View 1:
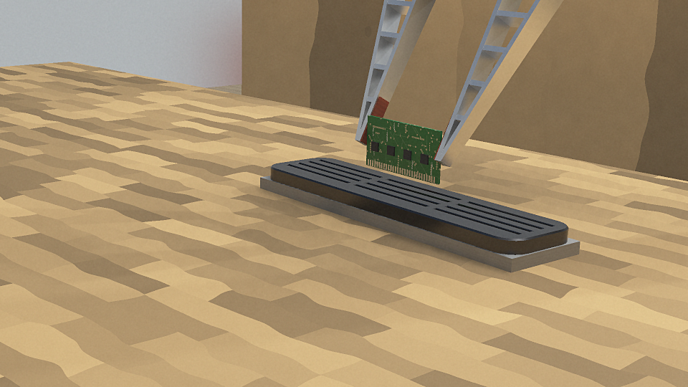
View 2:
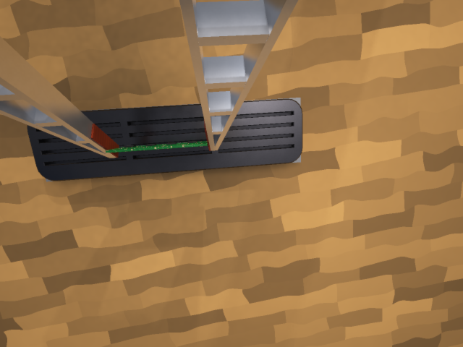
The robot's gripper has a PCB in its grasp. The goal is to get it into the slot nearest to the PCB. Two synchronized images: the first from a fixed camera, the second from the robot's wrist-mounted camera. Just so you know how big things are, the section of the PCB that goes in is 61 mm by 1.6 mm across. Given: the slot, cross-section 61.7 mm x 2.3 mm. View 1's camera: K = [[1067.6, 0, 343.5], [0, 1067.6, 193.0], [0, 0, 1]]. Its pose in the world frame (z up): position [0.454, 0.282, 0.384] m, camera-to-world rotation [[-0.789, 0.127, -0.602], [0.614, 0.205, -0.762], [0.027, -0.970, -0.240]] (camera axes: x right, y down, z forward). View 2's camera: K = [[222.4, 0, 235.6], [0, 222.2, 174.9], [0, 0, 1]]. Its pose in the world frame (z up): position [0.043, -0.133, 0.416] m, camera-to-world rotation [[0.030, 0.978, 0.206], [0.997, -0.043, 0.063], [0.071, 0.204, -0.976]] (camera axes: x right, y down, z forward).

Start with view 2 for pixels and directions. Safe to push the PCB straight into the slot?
Yes. It's lined up and straight, so push it straight in.

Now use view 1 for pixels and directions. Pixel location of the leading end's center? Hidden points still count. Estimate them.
(401, 174)

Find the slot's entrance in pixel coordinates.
(400, 192)

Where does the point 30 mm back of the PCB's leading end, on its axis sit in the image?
(403, 123)

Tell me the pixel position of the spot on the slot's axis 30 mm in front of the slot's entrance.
(402, 142)

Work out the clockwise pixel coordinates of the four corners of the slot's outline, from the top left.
(365, 183), (367, 182), (439, 203), (436, 204)

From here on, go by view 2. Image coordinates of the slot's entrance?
(171, 143)

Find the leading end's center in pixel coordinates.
(168, 144)

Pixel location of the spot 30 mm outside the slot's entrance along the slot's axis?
(161, 146)

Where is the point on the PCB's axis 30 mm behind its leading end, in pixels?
(157, 148)

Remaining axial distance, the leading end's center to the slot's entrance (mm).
11.1 mm

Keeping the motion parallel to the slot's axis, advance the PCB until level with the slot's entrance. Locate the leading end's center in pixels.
(171, 143)

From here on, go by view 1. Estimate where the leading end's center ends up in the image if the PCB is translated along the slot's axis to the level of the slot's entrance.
(400, 192)

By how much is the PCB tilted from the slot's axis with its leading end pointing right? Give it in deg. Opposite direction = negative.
0.0
